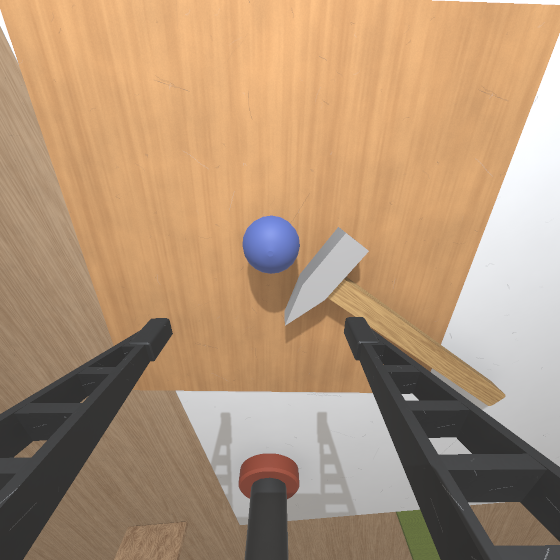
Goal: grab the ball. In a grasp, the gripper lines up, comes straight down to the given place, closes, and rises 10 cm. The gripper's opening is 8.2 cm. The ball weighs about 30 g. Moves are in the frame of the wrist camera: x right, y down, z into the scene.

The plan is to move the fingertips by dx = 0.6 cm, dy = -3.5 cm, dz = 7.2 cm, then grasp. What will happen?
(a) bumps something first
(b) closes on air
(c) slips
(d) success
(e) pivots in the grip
c

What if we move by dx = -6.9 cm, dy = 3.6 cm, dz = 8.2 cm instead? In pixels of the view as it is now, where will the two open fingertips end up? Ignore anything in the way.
[134, 350] and [233, 349]

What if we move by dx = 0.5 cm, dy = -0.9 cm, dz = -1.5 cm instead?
[166, 310] and [366, 309]

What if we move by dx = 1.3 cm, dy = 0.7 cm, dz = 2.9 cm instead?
[215, 328] and [351, 327]

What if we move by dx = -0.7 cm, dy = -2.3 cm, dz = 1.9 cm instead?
[174, 278] and [322, 277]

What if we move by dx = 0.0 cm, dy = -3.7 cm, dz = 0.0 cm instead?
[171, 247] and [344, 247]

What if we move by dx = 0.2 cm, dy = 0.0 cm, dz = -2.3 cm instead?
[149, 338] and [367, 337]

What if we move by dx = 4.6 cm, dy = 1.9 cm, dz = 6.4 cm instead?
[272, 334] and [381, 334]

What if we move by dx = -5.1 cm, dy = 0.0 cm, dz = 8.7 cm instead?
[159, 305] and [256, 305]
